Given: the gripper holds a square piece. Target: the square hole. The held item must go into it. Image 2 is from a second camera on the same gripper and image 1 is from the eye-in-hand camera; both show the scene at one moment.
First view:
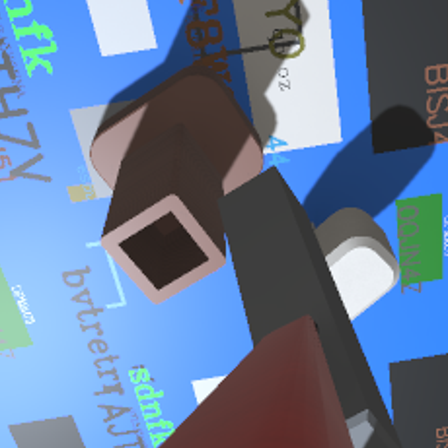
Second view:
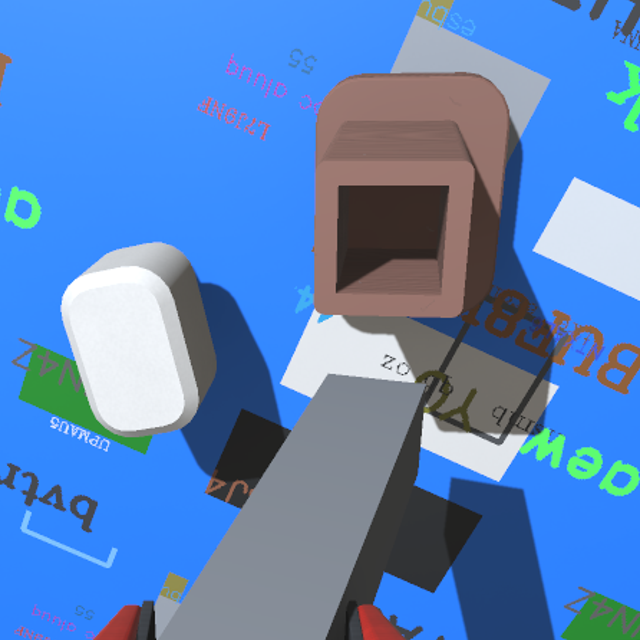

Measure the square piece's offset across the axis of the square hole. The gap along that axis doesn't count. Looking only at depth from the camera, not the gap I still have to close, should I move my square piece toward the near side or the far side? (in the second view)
Toward the near side.
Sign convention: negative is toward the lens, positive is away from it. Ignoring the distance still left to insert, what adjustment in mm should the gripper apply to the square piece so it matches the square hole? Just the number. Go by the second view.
-31.3
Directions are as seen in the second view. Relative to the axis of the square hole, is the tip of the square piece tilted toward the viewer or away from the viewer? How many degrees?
2 deg toward
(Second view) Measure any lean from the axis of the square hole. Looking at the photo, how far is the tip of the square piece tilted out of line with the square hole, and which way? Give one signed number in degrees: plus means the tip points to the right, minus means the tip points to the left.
9°
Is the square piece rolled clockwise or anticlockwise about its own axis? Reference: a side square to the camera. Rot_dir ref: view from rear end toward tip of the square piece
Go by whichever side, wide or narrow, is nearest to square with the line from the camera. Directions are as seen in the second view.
Anticlockwise
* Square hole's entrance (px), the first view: (164, 252)
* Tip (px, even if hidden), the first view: (261, 203)
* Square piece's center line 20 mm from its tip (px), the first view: (275, 245)
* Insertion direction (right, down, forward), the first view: [-0.10, -0.57, 0.82]
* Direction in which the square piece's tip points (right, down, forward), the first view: [-0.21, -0.65, 0.73]
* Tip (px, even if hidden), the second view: (375, 421)
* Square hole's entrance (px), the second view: (390, 241)
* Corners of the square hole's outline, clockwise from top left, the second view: (338, 185), (449, 185), (441, 295), (335, 293)
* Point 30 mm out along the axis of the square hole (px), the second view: (386, 288)
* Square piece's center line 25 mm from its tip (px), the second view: (344, 485)
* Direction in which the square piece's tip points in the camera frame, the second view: [0.30, -0.49, 0.82]
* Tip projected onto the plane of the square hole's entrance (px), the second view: (375, 413)
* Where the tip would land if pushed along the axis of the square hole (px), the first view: (261, 198)
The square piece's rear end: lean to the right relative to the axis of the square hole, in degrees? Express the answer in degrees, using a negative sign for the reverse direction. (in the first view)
7
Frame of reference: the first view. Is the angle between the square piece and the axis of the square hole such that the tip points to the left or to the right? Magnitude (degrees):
7 deg left
